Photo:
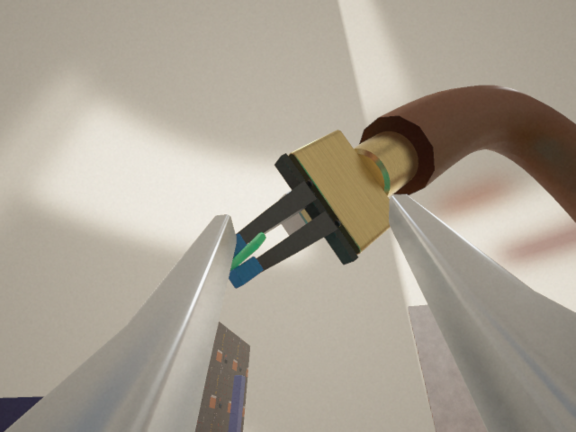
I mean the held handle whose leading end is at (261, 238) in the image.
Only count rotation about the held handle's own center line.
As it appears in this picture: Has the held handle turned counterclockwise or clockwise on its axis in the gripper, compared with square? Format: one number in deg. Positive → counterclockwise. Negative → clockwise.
17
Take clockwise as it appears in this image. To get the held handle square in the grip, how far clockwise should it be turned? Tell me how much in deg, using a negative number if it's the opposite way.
17
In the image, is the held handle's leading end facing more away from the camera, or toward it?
toward
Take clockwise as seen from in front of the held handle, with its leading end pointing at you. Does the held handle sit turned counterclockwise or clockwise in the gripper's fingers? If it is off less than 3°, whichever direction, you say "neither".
counterclockwise
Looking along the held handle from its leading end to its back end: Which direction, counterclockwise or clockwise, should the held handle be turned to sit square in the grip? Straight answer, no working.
clockwise
